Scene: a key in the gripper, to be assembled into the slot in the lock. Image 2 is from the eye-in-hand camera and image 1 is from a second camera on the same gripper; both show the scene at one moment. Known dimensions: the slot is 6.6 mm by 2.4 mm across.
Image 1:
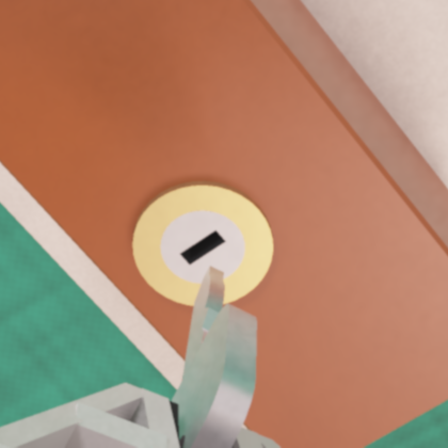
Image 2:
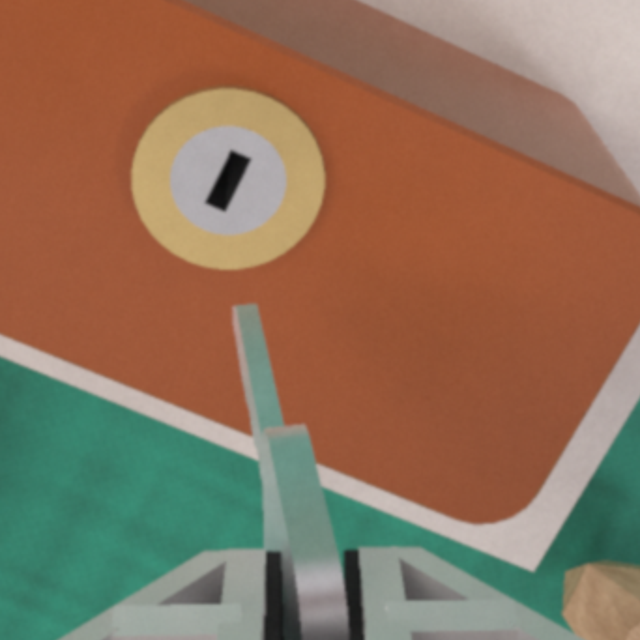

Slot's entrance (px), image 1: [202, 247]
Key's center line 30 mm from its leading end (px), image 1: [198, 397]
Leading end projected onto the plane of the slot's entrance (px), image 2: [245, 240]
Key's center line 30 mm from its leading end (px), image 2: [290, 544]
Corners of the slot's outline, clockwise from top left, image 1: [179, 253], [215, 229], [226, 241], [189, 265]
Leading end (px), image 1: [213, 274]

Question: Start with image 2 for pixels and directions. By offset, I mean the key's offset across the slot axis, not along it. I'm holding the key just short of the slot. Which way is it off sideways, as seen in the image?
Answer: Right.

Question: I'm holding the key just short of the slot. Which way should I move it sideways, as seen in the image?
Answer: Left.
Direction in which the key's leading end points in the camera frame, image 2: [-0.15, -0.41, 0.90]

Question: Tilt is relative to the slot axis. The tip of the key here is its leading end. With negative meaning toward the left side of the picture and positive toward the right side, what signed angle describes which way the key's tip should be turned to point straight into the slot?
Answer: +8°

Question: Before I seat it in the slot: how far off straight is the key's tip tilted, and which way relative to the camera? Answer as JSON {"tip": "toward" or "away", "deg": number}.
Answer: {"tip": "toward", "deg": 8}
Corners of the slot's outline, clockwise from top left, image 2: [230, 149], [252, 158], [225, 212], [204, 203]

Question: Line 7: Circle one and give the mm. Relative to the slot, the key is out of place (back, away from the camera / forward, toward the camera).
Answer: Back, away from the camera, 7 mm

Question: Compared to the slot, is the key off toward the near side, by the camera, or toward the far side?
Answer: Toward the far side, 7 mm.
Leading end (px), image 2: [243, 314]
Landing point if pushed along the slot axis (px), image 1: [213, 206]
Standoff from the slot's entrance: 17 mm
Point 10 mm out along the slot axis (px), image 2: [225, 218]

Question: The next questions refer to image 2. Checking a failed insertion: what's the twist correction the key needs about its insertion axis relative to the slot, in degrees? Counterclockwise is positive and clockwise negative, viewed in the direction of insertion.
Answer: -27°

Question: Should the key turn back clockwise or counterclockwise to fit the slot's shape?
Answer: clockwise
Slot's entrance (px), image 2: [228, 181]
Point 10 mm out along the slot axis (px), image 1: [202, 287]

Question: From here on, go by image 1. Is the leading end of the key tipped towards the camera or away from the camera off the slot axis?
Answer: Away

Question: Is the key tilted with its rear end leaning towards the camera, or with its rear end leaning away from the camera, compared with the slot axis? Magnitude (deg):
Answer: Towards, 10°
